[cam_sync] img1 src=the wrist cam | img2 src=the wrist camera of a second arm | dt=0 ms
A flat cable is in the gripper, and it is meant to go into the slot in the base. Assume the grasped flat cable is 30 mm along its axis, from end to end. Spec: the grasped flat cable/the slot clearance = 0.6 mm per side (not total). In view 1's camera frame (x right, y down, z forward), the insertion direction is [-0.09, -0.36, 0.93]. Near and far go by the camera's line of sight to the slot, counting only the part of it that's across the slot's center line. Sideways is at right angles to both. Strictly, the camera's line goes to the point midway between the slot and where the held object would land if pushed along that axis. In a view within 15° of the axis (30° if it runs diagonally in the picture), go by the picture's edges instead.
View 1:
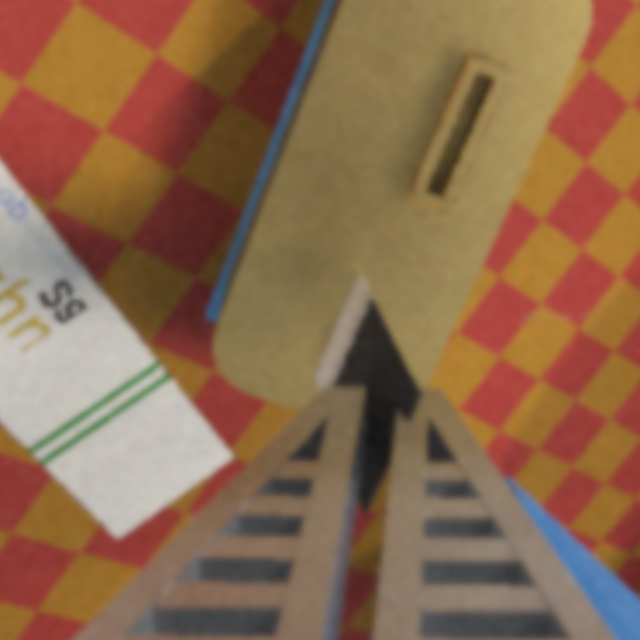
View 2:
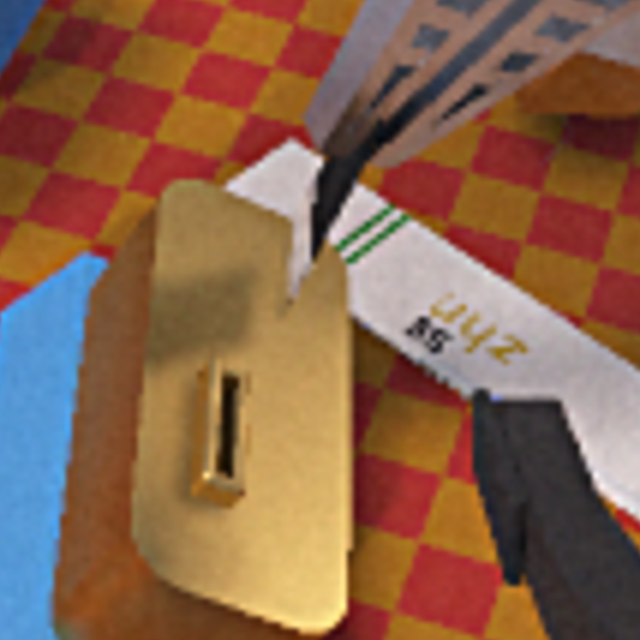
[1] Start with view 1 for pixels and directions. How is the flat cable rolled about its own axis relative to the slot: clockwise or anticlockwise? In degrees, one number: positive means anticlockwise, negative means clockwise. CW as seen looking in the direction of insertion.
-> -1
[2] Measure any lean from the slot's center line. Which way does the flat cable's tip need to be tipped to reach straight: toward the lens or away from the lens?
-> Away from the lens, by 4°.
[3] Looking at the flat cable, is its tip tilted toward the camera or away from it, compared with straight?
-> toward
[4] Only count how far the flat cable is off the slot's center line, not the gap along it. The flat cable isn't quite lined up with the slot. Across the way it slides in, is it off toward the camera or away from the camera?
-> away
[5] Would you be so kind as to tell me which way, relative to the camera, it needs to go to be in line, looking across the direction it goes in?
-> Toward the camera
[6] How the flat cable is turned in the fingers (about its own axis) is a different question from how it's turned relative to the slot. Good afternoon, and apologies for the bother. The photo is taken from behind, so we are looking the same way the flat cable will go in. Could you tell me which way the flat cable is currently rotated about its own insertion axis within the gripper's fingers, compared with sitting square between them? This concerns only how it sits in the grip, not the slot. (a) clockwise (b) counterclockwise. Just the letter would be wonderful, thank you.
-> a
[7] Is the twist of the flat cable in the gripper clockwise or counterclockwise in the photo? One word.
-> clockwise
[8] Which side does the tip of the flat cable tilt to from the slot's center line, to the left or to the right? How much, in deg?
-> 9 degrees left
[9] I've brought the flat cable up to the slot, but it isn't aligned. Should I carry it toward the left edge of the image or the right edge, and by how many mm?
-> The right edge, 17 mm
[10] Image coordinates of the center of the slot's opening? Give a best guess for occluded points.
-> (460, 137)
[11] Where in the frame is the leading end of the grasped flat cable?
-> (332, 311)
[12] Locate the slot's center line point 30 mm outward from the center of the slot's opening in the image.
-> (499, 225)
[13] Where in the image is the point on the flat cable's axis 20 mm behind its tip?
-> (368, 399)
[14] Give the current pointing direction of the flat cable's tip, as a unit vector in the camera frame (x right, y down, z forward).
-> [-0.25, -0.40, 0.88]
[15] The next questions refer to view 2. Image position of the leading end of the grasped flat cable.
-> (281, 279)
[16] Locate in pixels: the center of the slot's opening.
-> (229, 423)
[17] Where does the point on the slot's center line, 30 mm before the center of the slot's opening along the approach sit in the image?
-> (383, 248)
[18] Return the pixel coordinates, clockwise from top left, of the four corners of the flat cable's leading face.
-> (281, 239), (286, 240), (281, 321), (276, 320)
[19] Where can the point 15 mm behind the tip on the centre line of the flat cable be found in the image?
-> (329, 190)
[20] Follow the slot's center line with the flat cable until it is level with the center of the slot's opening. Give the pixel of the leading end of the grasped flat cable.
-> (280, 281)
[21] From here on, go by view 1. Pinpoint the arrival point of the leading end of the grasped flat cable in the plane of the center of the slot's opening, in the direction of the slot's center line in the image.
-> (332, 310)
